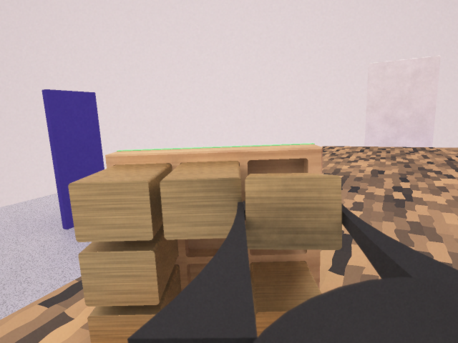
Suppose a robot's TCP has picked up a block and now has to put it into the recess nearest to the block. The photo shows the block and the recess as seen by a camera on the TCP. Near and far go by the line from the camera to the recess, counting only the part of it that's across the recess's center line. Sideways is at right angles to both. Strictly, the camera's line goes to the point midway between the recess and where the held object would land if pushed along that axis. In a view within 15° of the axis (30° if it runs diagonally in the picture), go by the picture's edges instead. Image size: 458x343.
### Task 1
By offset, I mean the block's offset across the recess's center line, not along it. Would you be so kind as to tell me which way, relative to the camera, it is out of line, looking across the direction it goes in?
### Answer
Away from the camera
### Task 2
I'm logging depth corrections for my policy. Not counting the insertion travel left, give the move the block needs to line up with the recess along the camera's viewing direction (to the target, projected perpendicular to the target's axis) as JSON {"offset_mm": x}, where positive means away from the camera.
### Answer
{"offset_mm": -8.1}
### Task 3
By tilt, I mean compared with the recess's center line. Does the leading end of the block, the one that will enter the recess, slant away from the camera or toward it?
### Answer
away
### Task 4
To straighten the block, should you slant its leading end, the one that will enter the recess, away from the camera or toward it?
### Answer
toward
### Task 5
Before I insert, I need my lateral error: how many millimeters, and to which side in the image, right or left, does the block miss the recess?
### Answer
5.6 mm, left
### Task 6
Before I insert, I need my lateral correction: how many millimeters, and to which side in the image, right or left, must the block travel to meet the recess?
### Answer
5.6 mm, right
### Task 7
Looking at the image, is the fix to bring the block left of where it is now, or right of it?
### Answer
The fix is to bring it right.
